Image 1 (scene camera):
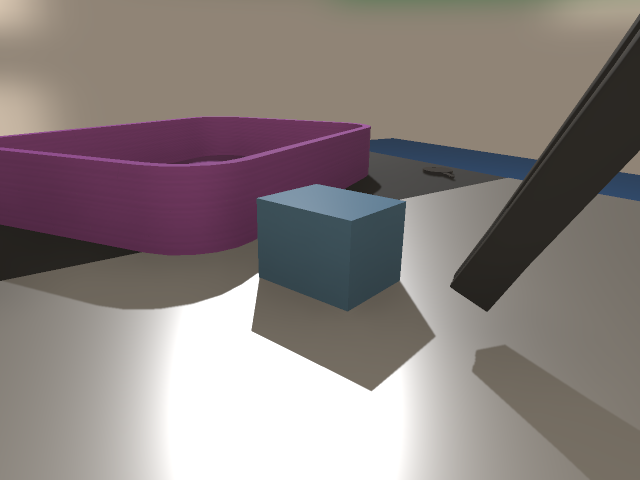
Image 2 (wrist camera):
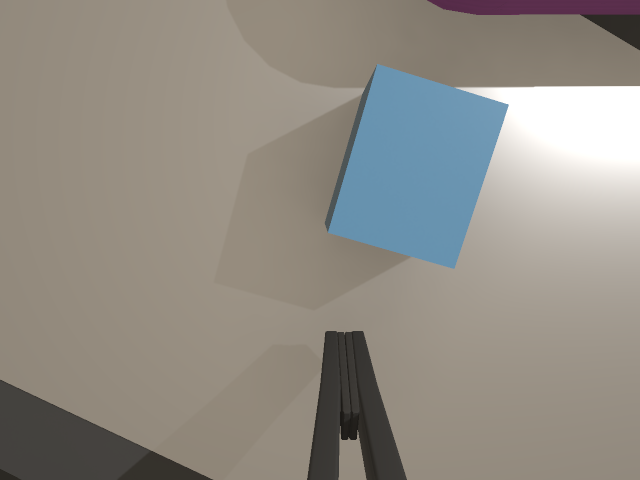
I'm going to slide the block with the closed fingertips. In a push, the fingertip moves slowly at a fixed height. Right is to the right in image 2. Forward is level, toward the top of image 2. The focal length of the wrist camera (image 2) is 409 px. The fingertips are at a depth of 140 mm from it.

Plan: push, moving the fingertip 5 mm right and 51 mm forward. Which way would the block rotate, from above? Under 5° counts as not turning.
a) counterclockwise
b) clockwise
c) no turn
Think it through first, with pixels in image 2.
The push goes from (343, 345) to (359, 196).
In image 2, it goes mostly up.
The center of mass is at (403, 172).
The push's line passes left of the center of mass.
Pushing up, left of the center of mass, turns it clockwise.
Answer: b
